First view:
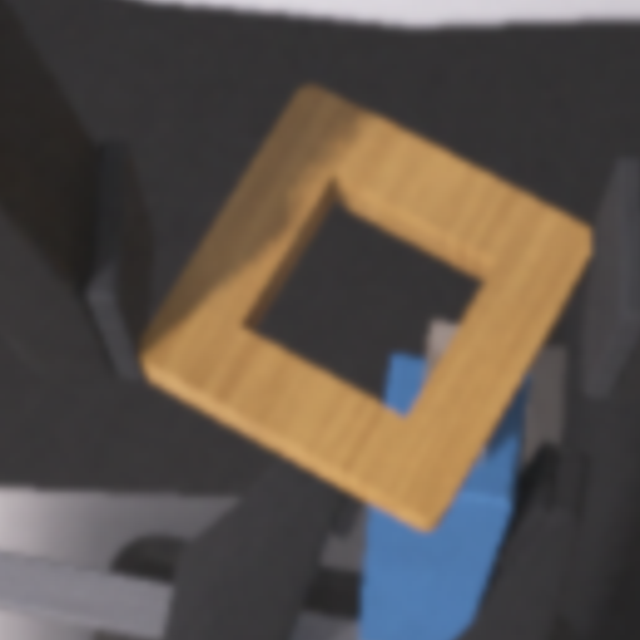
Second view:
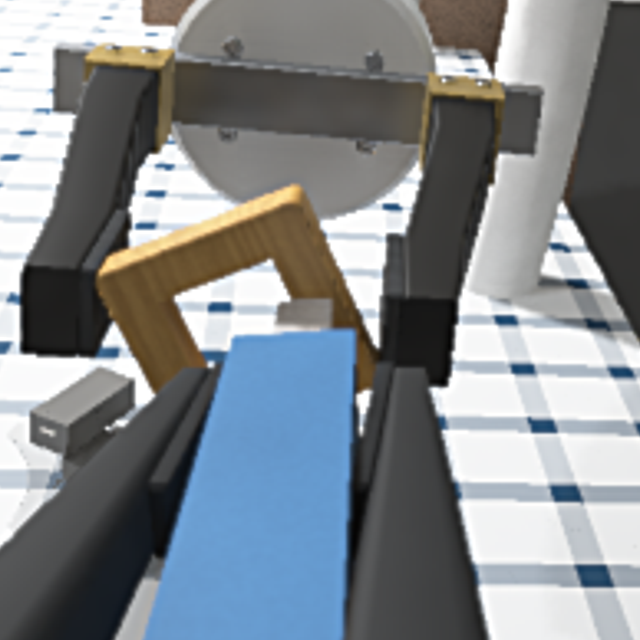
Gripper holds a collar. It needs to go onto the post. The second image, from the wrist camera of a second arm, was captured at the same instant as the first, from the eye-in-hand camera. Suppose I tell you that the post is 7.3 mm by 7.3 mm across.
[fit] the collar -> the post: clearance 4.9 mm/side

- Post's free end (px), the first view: (465, 363)
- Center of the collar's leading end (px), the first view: (368, 315)
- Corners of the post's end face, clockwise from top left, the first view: (432, 321), (508, 333), (498, 405), (420, 392)
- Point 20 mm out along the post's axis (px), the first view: (480, 281)
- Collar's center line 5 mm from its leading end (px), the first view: (369, 299)
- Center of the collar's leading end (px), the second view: (239, 333)
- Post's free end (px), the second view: (306, 323)
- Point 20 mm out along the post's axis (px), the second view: (314, 273)
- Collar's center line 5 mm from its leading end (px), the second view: (243, 317)
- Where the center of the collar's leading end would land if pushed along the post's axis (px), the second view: (237, 340)
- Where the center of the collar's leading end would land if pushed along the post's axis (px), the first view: (367, 326)
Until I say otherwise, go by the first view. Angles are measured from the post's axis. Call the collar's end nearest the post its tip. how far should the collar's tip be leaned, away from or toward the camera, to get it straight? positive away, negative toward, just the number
-4°
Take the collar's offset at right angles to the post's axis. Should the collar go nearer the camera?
Yes
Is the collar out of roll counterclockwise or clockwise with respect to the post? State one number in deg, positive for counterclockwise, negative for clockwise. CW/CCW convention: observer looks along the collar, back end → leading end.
-20
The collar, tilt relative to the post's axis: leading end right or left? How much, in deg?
0°
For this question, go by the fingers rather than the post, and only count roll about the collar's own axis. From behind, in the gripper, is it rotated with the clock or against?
with
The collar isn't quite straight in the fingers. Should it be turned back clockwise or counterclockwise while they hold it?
It should be turned back counterclockwise, 28 degrees.
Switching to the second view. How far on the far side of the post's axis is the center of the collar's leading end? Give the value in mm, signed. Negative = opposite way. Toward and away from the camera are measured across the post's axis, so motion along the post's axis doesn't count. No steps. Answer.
4.5
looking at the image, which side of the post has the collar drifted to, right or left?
left
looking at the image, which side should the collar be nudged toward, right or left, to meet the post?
right
